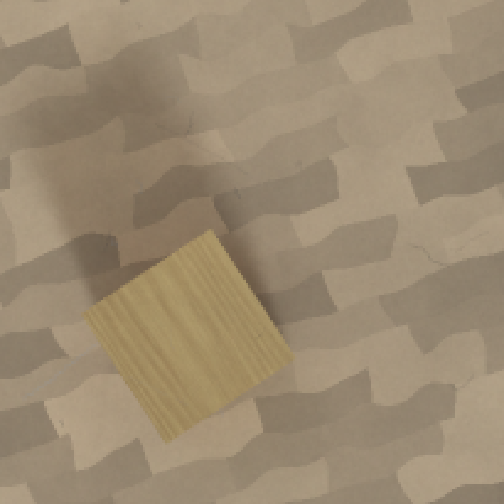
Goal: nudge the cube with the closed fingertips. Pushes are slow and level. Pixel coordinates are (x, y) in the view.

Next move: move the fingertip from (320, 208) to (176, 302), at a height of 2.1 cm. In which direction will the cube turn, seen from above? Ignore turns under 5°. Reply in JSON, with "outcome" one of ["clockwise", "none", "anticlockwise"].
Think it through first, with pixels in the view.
In the view, it goes mostly left.
The center of mass is at (191, 334).
The push's line passes above the center of mass.
Pushing left, above the center of mass, turns it counterclockwise.
Answer: {"outcome": "anticlockwise"}
